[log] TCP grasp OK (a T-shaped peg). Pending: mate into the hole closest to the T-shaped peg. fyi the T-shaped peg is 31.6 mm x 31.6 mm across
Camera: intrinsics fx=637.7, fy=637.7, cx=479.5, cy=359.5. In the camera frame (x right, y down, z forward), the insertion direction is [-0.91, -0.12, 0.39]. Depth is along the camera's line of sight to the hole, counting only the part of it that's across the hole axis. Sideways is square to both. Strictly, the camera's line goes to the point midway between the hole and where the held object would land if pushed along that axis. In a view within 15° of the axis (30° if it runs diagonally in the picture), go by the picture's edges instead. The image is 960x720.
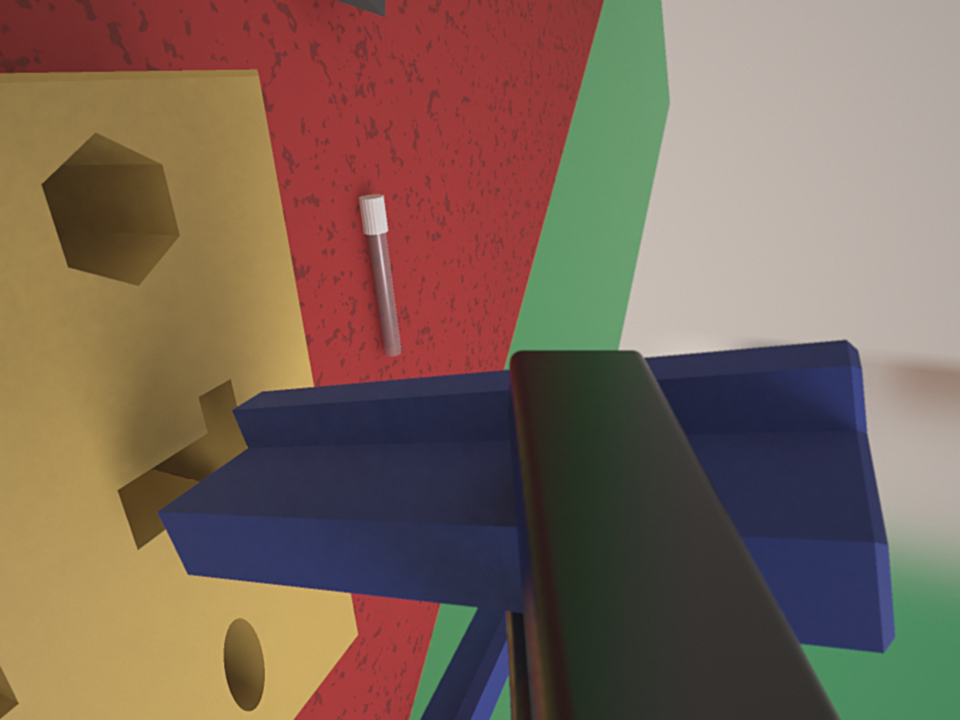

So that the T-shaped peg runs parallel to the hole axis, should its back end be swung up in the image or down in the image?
down
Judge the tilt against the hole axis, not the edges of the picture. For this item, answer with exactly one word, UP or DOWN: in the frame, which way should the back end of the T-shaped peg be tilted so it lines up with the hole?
DOWN
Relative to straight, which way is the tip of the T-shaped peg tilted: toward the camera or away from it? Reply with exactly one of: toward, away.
away
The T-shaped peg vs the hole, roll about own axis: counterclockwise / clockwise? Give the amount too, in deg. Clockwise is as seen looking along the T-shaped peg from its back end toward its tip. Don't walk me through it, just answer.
0 deg
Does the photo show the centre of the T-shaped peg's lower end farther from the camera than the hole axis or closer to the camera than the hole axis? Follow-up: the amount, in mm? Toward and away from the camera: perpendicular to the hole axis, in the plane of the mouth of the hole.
closer, 2.6 mm
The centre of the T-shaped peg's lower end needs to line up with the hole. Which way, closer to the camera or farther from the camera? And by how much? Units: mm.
farther, 2.6 mm
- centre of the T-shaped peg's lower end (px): (231, 495)
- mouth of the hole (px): (192, 476)
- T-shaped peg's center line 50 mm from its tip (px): (439, 499)
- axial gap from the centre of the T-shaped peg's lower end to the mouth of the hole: 14.4 mm
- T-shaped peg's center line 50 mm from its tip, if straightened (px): (451, 553)
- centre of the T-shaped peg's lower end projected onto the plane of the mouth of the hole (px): (180, 481)
